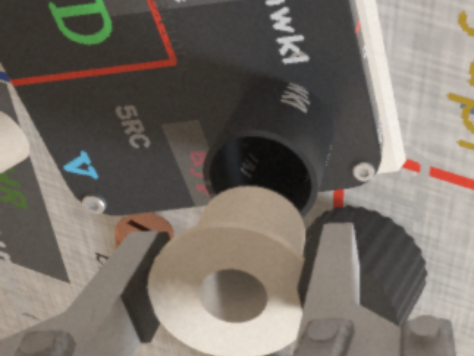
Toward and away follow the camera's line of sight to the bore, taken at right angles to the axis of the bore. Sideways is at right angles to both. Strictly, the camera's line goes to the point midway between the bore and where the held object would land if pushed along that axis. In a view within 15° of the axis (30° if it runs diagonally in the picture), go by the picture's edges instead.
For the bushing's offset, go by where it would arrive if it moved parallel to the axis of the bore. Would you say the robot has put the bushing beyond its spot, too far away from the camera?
Yes
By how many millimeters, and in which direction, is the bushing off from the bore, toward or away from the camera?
4.5 mm away from the camera
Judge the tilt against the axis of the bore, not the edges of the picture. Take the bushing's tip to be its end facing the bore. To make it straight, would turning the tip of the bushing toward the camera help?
Yes
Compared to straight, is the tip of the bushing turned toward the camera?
No
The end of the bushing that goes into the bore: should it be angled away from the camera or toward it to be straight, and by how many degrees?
Toward the camera, 6°
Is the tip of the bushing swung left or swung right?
It's swung left.
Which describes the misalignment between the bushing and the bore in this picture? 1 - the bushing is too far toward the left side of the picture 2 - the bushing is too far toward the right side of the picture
2
